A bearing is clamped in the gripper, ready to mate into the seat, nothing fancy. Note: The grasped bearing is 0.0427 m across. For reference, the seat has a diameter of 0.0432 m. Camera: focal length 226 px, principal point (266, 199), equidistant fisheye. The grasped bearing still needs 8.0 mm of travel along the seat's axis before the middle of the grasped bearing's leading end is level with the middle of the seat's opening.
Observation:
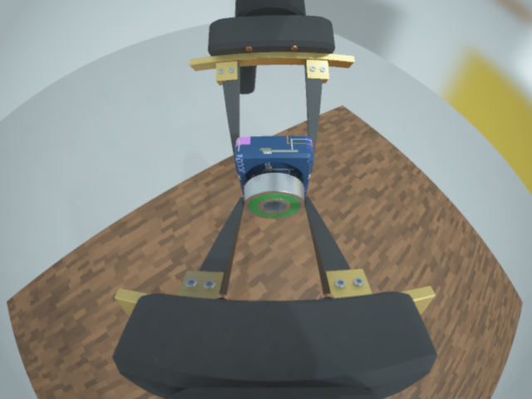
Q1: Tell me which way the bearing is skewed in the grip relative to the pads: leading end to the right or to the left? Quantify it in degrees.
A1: 0°
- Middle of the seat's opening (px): (274, 180)
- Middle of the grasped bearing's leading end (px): (274, 190)
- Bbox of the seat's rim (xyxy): [244, 163, 303, 195]
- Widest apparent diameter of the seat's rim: 58 px
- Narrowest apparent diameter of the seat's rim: 32 px
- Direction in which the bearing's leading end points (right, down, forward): [0.01, -0.88, 0.48]
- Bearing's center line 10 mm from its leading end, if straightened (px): (274, 202)
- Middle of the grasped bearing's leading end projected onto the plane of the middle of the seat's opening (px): (274, 180)
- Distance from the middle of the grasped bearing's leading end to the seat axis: 0.0 mm
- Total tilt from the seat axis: 0°
